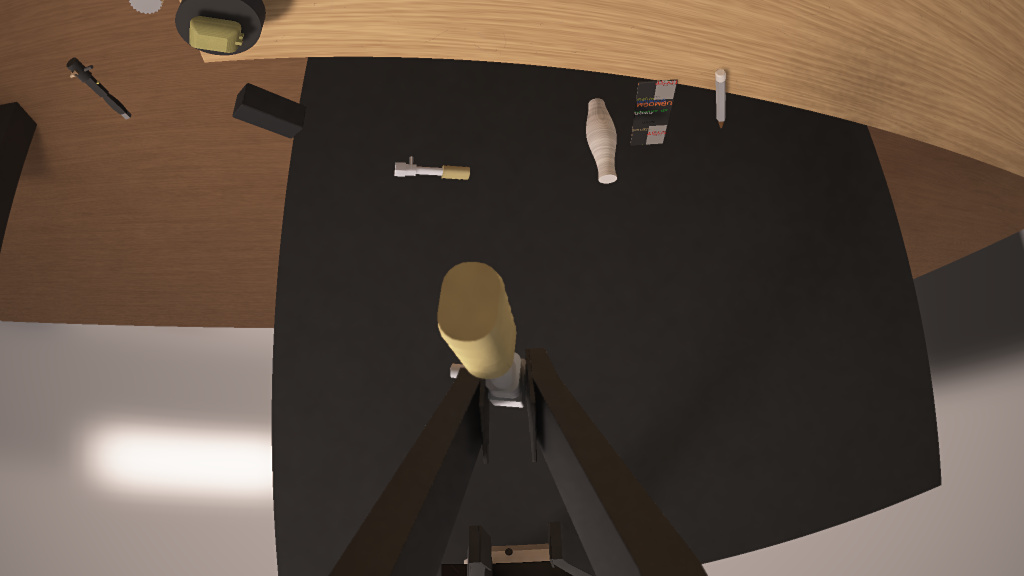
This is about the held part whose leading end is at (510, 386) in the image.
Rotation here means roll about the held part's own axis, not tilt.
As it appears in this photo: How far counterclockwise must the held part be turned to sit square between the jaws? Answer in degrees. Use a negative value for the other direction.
+8
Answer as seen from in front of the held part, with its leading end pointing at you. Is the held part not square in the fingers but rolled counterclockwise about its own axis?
Yes
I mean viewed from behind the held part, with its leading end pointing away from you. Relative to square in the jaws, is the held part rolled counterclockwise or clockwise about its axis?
Clockwise
